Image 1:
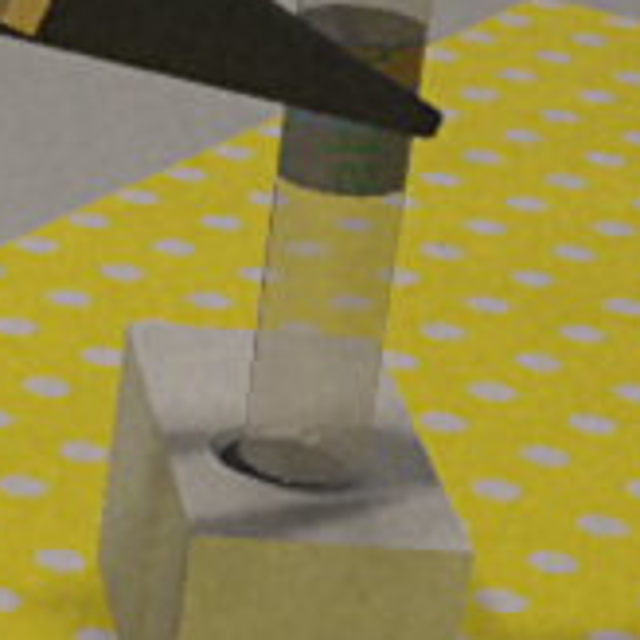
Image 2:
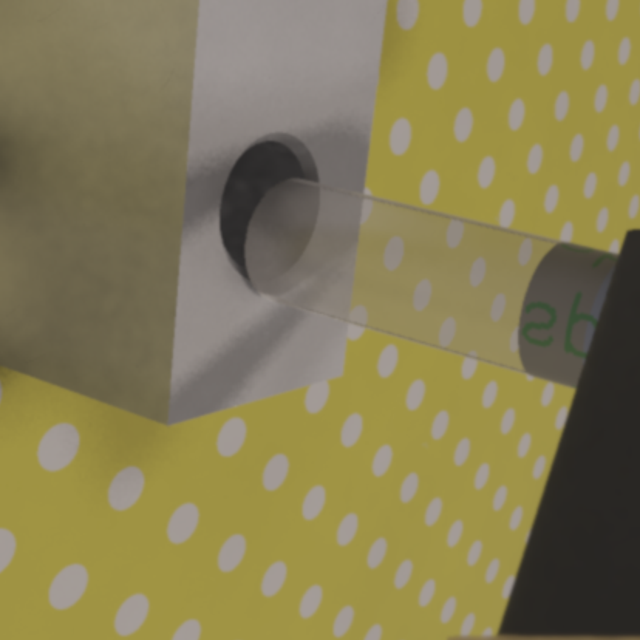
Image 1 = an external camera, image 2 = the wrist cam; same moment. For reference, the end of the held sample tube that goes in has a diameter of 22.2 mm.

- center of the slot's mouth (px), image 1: [283, 455]
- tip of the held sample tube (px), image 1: [302, 462]
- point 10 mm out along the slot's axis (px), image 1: [291, 404]
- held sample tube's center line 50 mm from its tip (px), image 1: [338, 196]
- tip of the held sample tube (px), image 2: [284, 239]
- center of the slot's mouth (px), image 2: [272, 208]
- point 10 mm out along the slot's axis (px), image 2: [319, 220]
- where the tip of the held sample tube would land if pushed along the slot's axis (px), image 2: [278, 238]
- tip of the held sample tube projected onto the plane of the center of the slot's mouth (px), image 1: [301, 468]

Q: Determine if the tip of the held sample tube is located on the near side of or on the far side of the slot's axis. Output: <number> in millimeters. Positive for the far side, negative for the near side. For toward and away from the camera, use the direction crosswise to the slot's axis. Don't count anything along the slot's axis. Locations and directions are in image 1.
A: -5

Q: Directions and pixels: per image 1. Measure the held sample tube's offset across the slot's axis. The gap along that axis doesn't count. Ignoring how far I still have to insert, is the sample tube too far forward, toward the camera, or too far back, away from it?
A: It's too far forward.

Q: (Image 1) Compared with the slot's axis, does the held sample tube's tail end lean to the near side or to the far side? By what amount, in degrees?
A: far side, 1°

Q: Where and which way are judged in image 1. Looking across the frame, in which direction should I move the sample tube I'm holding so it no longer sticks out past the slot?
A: To the left.

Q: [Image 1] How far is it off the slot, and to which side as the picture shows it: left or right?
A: 3 mm to the right

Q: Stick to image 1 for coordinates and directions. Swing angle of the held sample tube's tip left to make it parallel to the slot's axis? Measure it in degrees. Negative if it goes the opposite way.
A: +1

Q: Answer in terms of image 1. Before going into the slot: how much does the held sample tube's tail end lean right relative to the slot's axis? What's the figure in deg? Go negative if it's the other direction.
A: -1

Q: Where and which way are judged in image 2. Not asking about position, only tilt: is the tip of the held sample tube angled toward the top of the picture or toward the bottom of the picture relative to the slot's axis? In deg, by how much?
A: down, 1°

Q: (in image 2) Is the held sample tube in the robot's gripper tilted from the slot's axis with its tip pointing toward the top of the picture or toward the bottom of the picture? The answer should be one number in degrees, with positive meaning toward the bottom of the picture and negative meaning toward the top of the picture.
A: +1

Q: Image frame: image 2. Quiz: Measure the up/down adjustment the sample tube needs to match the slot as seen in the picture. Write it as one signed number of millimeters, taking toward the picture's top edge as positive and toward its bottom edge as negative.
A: +5 mm
